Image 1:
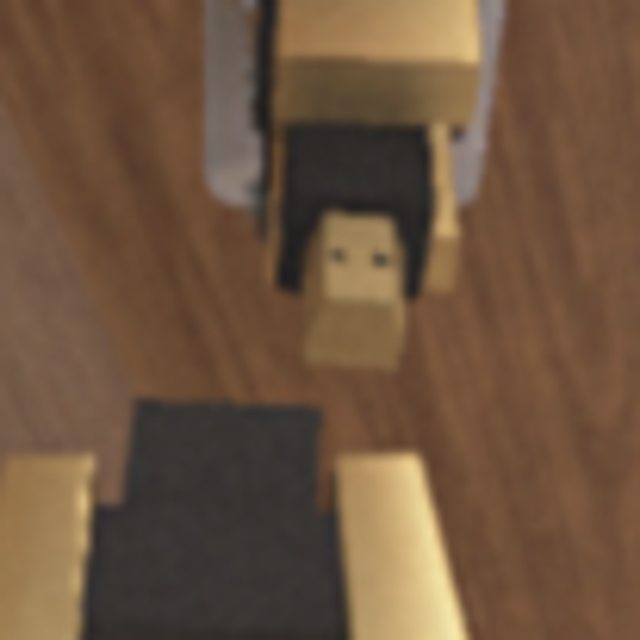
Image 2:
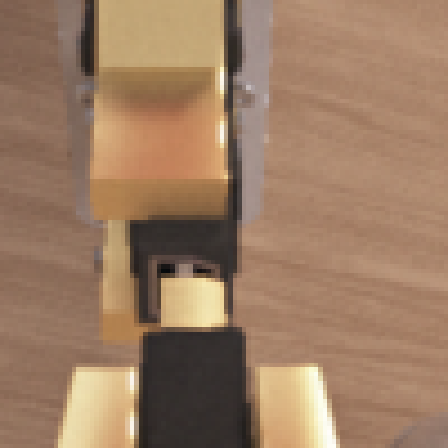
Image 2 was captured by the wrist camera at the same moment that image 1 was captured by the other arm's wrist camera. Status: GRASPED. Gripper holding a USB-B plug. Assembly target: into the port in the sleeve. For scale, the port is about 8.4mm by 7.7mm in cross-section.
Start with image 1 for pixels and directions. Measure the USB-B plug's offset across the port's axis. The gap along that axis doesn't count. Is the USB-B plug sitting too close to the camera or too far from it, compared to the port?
Too close
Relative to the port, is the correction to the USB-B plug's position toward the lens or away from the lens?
Away from the lens
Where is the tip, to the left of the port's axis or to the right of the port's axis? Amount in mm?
10 mm right
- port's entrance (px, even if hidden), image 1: (227, 463)
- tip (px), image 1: (354, 334)
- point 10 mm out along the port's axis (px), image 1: (233, 381)
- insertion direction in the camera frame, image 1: [-0.06, 0.71, -0.70]
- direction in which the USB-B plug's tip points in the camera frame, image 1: [-0.06, 0.71, -0.70]
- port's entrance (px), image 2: (184, 287)
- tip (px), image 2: (194, 302)
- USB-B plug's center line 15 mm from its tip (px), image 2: (195, 387)
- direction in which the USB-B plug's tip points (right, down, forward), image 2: [0.00, -0.70, 0.72]
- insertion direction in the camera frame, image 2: [0.00, -0.70, 0.72]
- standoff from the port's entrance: 15 mm
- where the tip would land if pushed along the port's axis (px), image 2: (193, 228)
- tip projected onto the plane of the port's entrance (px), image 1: (355, 457)
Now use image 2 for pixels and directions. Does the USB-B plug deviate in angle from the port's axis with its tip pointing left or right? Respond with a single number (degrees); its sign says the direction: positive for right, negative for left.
0
